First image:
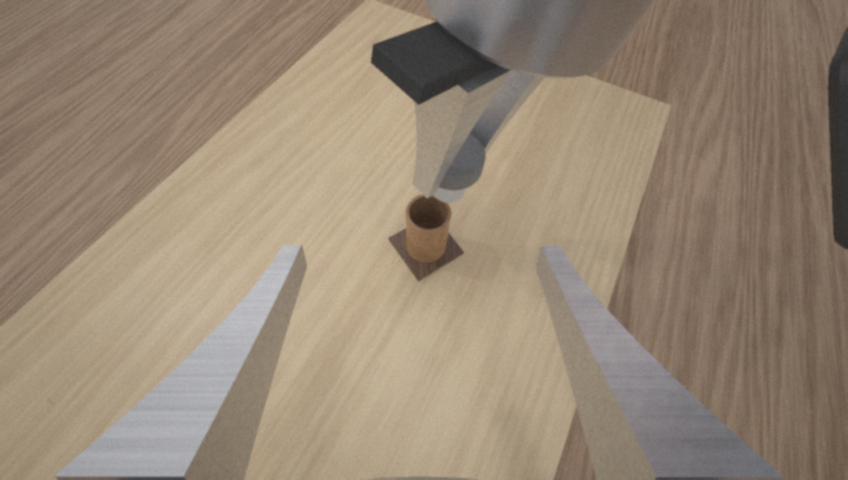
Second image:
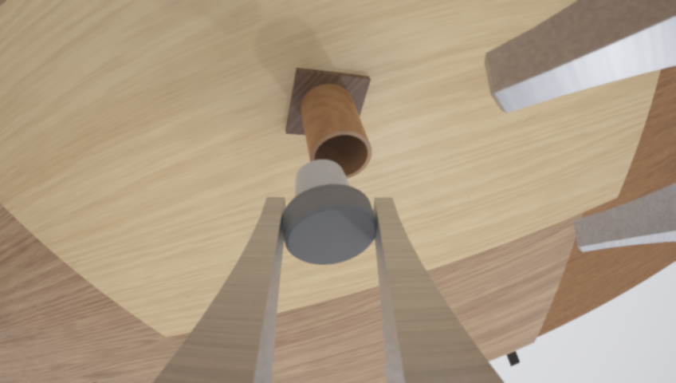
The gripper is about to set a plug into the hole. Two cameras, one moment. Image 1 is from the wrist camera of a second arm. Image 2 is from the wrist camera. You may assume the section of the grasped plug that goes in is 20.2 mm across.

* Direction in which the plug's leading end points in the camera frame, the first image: [-0.03, 0.48, 0.88]
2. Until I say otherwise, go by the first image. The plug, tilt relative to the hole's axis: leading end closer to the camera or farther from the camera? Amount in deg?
0.0°
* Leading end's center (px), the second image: [319, 178]
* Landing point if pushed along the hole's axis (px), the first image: [446, 204]
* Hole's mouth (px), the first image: [428, 212]
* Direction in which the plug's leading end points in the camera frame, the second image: [-0.16, -0.70, 0.70]
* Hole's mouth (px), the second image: [341, 156]
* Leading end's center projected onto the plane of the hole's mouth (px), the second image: [314, 152]
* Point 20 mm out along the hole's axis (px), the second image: [351, 193]
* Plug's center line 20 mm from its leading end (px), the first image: [452, 162]
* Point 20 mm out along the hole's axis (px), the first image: [430, 189]
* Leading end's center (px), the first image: [448, 188]
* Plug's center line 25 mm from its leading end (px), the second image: [331, 234]
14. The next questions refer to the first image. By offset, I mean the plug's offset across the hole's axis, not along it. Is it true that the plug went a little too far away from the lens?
Yes
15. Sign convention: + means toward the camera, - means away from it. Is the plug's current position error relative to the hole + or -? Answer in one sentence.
The error is -.
